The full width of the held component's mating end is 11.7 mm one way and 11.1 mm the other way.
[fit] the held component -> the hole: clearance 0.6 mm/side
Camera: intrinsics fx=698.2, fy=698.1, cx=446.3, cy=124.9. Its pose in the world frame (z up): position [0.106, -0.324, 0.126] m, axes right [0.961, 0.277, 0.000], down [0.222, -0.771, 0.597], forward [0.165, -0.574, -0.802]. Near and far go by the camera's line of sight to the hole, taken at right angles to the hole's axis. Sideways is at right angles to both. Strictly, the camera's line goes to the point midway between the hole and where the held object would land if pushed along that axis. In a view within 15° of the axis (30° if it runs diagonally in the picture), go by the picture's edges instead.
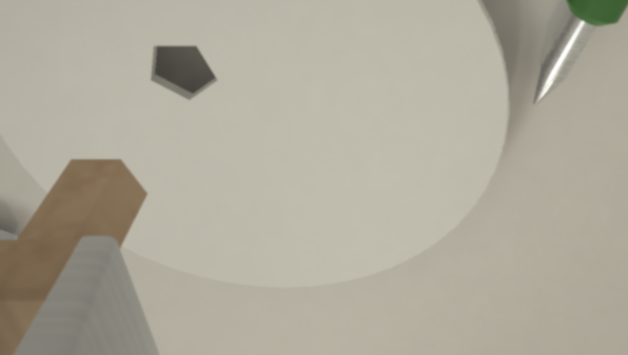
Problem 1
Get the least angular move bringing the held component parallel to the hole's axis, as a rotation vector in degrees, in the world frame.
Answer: [0, 0, 0]
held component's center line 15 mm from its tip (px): (64, 254)
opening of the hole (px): (181, 71)
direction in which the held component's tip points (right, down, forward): [0.00, -0.60, 0.80]
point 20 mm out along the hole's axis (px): (146, 133)
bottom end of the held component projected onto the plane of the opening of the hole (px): (178, 60)

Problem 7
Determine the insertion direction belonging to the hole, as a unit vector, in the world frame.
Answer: [0.00, 0.00, -1.00]
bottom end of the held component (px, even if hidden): (107, 180)

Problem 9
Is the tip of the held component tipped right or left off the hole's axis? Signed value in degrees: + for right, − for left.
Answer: 0

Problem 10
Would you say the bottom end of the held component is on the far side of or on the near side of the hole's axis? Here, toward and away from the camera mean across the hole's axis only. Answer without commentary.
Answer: near side

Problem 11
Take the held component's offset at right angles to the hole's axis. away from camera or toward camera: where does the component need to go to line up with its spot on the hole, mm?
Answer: away from camera, 1.9 mm

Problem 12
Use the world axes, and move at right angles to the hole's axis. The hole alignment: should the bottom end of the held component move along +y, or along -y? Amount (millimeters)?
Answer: 2.3 mm -y
